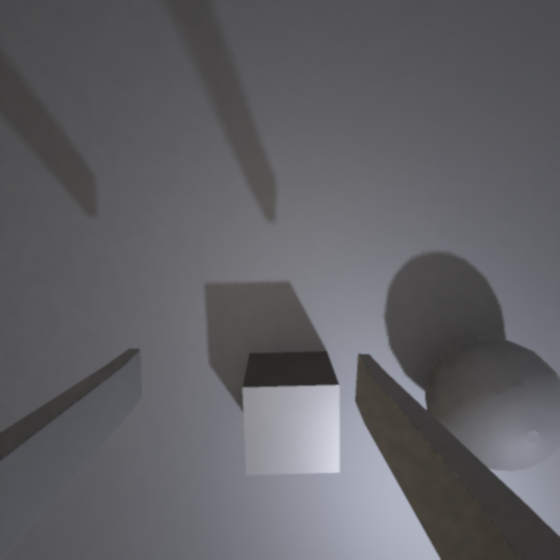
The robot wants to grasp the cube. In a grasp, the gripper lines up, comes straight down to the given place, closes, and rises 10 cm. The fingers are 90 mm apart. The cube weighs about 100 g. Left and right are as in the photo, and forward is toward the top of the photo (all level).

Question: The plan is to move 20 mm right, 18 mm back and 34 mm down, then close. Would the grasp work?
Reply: Yes
